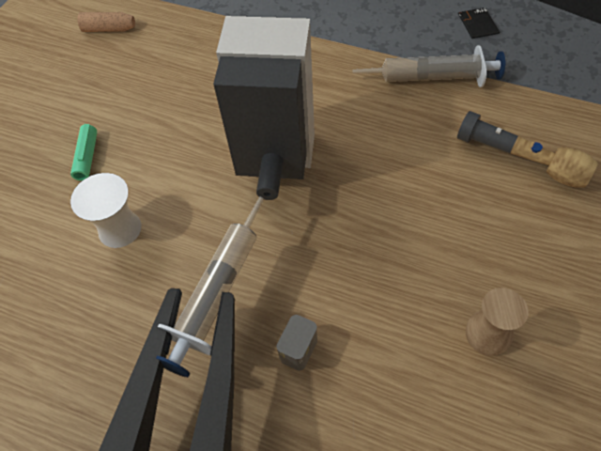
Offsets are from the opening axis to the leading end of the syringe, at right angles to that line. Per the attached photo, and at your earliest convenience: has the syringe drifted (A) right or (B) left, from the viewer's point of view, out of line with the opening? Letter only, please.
B
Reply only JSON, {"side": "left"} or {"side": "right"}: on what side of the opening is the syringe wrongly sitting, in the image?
{"side": "left"}
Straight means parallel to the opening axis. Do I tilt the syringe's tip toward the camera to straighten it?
No.
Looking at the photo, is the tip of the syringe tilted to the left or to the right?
To the right.
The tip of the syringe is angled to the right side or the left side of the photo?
It is angled to the right side.
